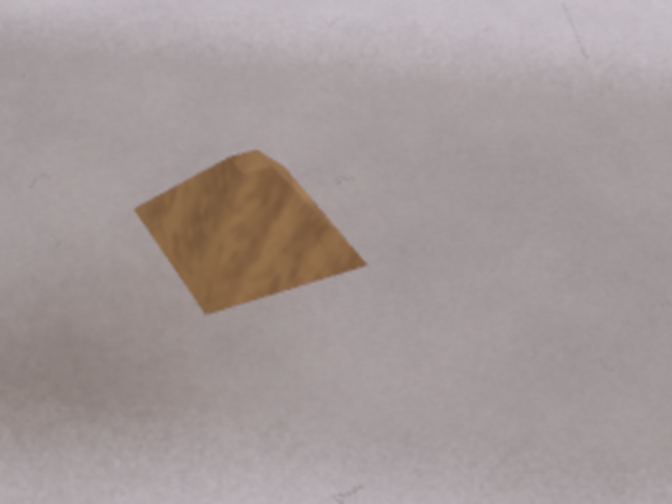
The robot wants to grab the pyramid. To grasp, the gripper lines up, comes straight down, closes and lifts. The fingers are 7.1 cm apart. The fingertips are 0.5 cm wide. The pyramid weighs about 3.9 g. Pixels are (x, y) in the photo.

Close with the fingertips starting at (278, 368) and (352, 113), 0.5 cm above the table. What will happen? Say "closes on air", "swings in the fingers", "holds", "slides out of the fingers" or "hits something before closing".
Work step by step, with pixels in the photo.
Way in: clear.
The fingers overlap it by 0.5 cm from their tips.
They meet a corner or a slope.
That's too steep for friction to hold.
Answer: slides out of the fingers
